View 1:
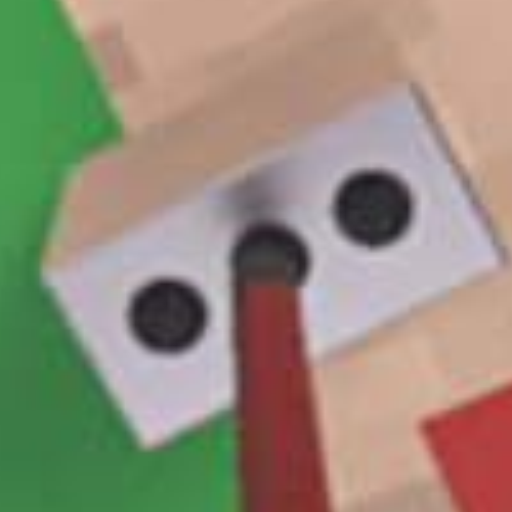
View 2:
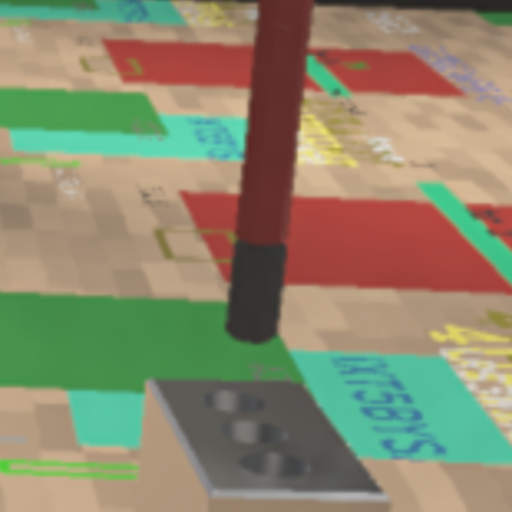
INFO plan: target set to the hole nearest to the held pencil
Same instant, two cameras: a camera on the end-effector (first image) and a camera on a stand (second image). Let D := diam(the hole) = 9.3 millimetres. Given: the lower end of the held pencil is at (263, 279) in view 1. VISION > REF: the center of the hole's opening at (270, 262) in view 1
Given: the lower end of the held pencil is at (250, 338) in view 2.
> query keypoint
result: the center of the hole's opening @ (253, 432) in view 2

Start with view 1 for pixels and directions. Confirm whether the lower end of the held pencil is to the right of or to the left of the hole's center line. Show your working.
Leading end at (263, 279), hole at (270, 262)
Gap along the axis ≈ 13.7 mm
Pushed straight in, it lands at (260, 249)
Its miss has a component of 9.8 px to the left
Scale that way ≈ 9.12 px/mm
Offset = 9.8 / 9.12 = 1.1 mm
=> Left
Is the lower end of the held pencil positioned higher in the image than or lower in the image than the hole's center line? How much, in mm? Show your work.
Leading end at (263, 279), hole at (270, 262)
Gap along the axis ≈ 13.7 mm
Pushed straight in, it lands at (260, 249)
Its miss has a component of 12.7 px toward the top of the picture
Scale that way ≈ 8.81 px/mm
Offset = 12.7 / 8.81 = 1.4 mm
=> Higher, 1.4 mm
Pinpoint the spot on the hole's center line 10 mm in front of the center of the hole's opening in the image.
(272, 284)
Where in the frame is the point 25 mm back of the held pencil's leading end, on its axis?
(269, 343)
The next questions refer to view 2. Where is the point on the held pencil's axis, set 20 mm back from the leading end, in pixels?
(265, 195)
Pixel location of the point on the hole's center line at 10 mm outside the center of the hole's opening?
(260, 363)
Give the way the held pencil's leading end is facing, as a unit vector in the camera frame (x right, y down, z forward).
[-0.04, 0.95, 0.32]
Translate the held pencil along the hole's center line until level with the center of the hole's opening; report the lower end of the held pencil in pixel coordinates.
(240, 432)
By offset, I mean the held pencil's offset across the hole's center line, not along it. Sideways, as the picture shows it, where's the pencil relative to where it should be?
Too far left
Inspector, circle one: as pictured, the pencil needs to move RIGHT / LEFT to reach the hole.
Right
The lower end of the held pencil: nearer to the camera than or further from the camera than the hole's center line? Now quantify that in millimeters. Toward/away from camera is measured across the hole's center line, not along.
Nearer, 0.7 mm
